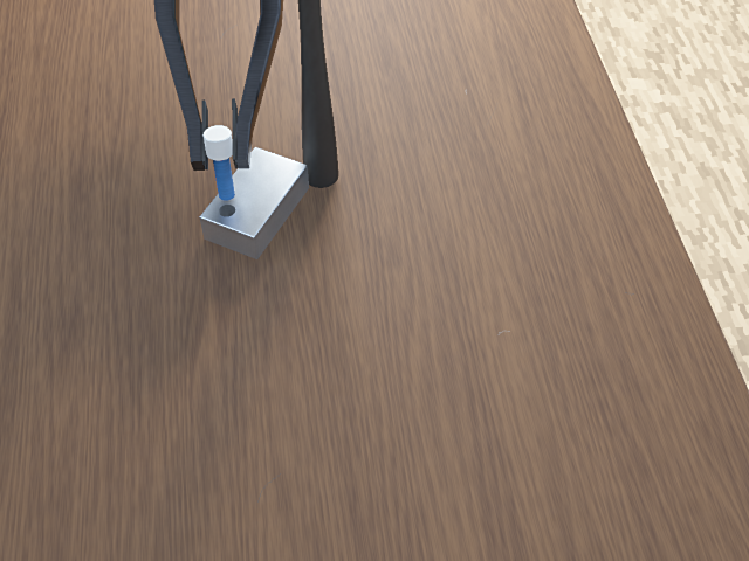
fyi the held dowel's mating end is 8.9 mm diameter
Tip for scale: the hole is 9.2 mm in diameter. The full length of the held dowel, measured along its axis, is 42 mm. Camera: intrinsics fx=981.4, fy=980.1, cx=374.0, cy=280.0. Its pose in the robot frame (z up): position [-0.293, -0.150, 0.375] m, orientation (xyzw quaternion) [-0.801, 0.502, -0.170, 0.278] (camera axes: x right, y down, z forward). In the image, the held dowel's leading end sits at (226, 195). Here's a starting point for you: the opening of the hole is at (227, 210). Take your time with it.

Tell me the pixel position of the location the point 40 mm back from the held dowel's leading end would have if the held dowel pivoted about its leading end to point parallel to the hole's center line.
(217, 142)
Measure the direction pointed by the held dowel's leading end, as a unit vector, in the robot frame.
[-0.11, -0.06, -0.99]
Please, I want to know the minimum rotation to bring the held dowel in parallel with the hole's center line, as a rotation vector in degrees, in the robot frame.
[4, -6, 0]
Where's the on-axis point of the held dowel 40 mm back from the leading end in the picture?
(217, 136)
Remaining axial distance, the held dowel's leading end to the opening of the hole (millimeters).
3 mm
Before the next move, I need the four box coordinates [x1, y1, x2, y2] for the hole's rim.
[218, 204, 235, 216]
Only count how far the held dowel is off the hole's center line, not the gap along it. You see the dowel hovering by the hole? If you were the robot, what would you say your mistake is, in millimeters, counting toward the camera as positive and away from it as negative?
-9 mm
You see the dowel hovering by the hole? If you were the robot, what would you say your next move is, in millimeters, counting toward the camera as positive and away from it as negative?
+9 mm
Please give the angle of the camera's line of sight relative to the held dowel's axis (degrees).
51°
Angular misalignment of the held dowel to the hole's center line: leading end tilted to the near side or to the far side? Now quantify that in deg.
near side, 7°
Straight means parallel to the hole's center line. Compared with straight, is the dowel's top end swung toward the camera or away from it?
The top end is swung away from the camera.
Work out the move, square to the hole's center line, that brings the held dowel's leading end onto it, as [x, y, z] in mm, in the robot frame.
[-7.5, -4.3, 0.0]
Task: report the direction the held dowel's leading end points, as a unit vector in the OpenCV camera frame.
[0.02, 0.71, 0.71]
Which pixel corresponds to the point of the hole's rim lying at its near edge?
(228, 216)
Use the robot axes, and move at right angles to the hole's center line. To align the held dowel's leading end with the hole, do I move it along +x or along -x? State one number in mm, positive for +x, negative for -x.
-7
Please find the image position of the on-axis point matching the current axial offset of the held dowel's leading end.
(226, 206)
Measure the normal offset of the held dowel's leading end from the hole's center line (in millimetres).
9 mm
